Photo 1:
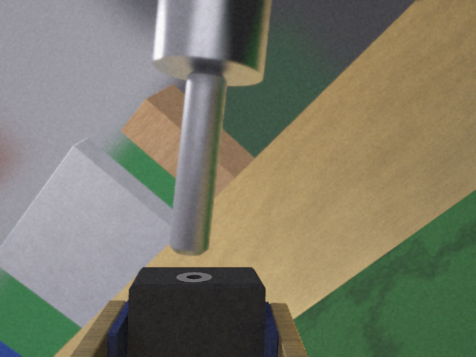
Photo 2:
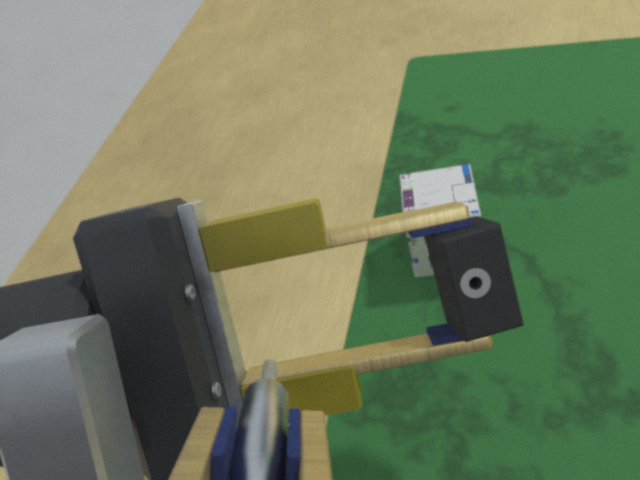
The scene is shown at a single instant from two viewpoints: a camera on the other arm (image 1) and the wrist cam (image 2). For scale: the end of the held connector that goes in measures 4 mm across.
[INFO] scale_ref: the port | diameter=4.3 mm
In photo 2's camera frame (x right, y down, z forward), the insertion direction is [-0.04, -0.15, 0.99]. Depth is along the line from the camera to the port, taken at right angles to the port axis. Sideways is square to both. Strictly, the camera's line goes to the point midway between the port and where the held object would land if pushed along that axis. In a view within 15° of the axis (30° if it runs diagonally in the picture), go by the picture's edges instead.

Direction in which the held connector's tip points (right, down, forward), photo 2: [-0.04, -0.23, 0.97]
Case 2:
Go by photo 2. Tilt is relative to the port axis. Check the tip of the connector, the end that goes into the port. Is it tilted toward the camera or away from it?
Toward the camera
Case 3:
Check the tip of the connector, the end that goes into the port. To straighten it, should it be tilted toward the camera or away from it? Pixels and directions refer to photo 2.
Away from it
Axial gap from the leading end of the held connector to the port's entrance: 20.5 mm
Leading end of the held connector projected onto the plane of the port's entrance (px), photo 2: (273, 339)
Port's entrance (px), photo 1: (194, 277)
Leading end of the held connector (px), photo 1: (188, 252)
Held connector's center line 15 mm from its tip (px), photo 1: (204, 103)
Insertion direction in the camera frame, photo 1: [-0.02, 1.00, 0.01]
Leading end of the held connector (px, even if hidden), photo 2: (270, 364)
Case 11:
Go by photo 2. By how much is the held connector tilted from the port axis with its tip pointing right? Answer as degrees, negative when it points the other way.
2
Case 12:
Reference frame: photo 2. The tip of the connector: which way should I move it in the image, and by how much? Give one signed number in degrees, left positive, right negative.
2°
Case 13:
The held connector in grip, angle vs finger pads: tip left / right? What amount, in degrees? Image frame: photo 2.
0 degrees
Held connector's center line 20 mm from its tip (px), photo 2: (265, 404)
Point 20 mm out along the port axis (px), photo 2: (500, 299)
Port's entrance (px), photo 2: (475, 283)
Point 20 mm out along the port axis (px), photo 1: (195, 203)
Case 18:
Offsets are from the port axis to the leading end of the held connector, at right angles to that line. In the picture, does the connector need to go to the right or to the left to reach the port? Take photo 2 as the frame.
It needs to go to the right.
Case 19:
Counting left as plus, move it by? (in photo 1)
-0.9 mm
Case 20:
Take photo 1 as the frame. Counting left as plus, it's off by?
0.9 mm
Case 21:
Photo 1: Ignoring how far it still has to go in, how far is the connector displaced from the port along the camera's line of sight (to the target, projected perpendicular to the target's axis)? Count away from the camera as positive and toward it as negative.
-65.8 mm
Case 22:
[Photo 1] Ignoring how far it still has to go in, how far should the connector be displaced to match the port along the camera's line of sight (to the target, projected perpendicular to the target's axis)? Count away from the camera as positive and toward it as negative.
+65.8 mm
